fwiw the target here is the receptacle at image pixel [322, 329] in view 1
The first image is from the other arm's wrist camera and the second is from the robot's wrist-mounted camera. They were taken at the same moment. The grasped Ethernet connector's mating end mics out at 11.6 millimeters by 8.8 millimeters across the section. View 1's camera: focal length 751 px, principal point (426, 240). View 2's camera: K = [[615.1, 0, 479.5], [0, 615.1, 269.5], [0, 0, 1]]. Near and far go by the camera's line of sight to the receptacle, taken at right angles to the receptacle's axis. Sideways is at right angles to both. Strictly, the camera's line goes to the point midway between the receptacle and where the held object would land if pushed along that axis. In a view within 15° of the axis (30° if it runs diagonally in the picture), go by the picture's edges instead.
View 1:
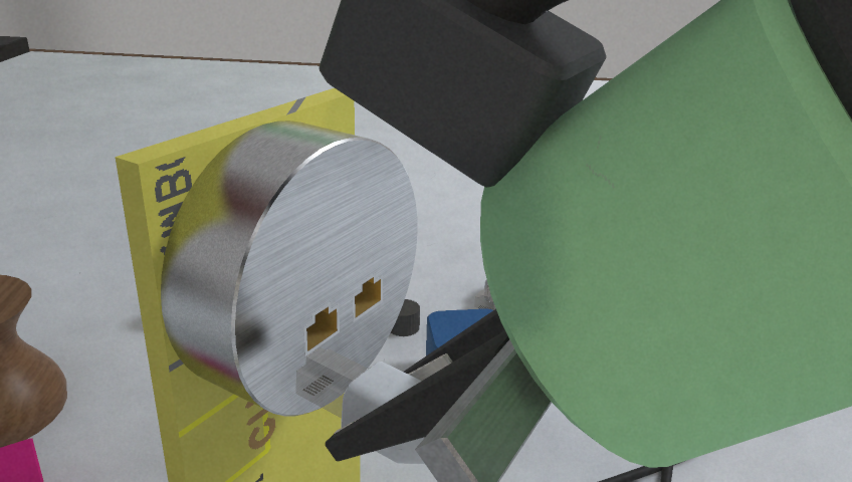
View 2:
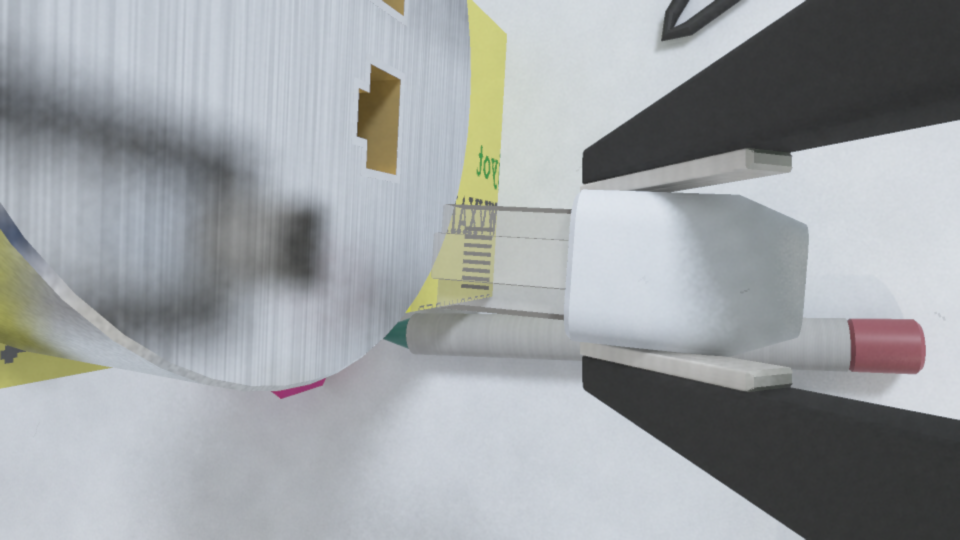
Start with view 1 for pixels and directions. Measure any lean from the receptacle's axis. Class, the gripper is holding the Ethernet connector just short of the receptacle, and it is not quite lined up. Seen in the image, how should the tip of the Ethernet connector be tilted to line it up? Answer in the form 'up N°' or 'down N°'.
down 3.0°
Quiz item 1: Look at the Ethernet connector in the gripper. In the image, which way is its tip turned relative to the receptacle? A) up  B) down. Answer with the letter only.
A
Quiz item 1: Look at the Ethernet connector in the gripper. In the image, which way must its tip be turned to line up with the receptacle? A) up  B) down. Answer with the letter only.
B
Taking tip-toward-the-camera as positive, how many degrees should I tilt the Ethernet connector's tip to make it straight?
-2.5 degrees
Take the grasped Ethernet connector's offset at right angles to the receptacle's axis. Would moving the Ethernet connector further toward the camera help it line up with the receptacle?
No
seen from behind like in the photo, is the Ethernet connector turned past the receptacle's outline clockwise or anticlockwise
clockwise
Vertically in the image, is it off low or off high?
Low
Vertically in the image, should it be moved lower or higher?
Higher
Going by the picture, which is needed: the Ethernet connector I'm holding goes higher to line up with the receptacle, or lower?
higher
